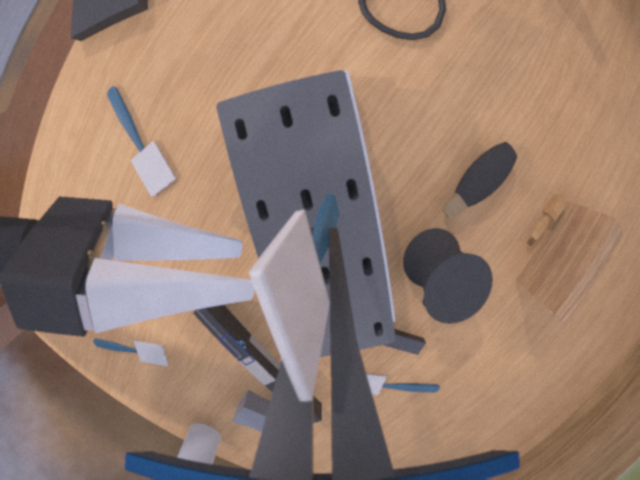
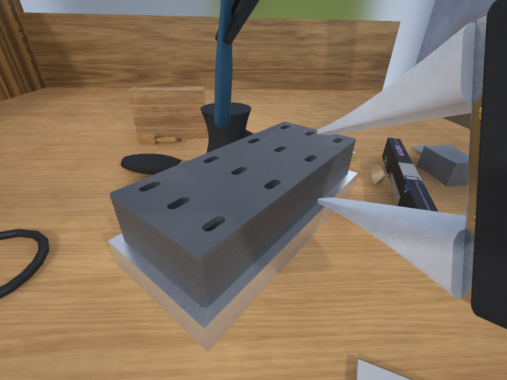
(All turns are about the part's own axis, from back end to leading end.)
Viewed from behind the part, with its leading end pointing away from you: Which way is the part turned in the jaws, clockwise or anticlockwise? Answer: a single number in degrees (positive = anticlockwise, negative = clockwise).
+14
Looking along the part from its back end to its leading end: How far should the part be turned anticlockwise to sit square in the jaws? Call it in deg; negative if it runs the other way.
-14
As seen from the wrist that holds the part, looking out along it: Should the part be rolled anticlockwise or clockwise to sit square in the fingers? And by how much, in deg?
14° clockwise
